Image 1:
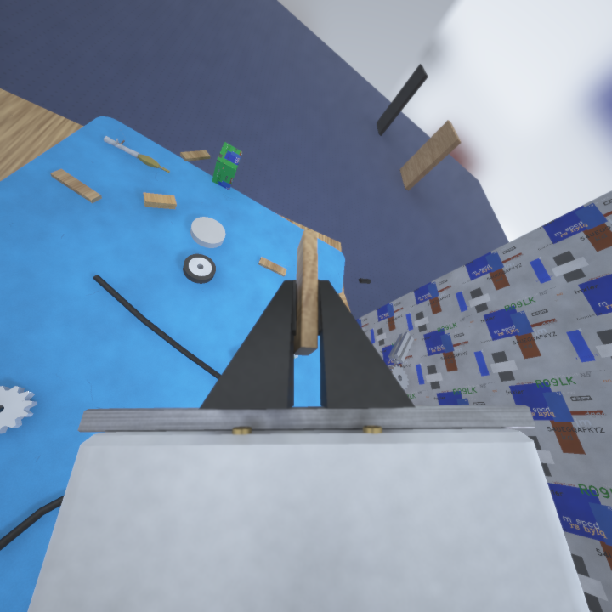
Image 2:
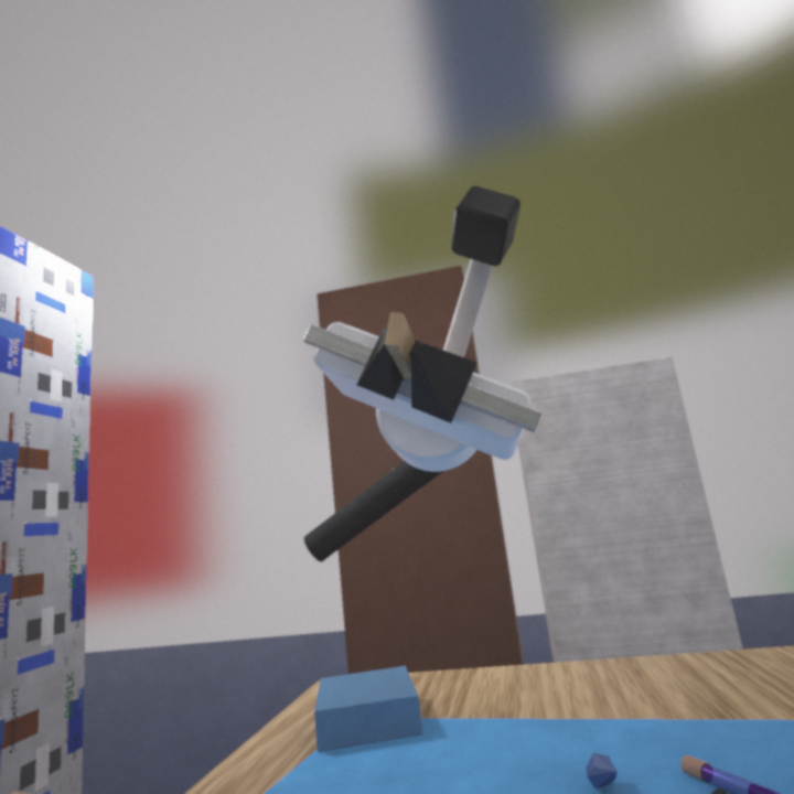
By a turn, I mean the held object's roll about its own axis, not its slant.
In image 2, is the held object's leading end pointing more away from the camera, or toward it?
toward

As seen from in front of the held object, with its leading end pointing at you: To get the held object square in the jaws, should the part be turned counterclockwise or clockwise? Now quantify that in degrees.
clockwise, 14°
